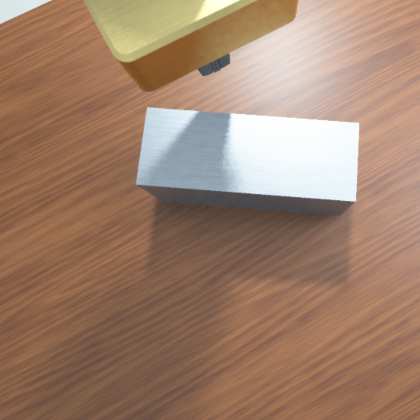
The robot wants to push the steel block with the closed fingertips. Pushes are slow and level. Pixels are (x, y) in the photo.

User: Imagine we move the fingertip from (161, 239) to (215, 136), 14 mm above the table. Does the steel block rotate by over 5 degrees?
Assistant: Yes

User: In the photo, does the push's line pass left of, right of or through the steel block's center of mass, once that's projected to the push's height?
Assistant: Left of it

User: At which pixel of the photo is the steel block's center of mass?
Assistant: (252, 166)

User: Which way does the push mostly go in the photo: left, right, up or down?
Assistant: up
